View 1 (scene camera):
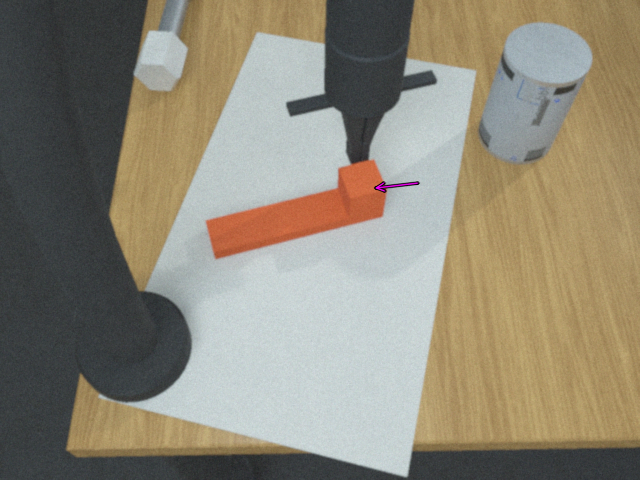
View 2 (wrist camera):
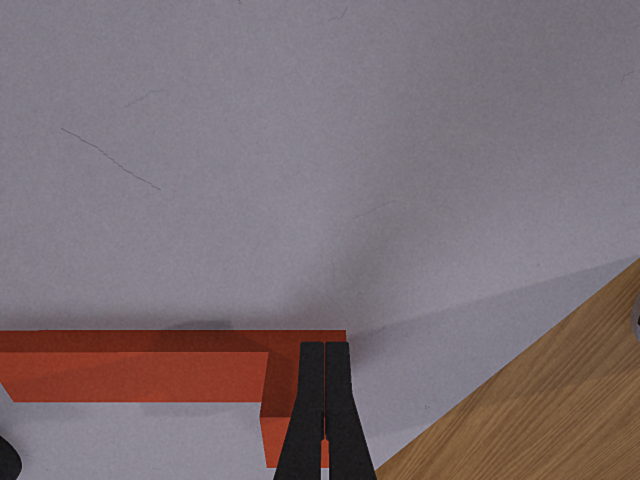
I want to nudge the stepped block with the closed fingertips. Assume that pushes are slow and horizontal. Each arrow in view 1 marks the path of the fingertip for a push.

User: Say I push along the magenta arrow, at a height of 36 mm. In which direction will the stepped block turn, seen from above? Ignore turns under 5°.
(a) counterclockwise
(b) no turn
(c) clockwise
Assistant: b

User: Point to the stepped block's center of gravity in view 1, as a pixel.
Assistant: [317, 208]
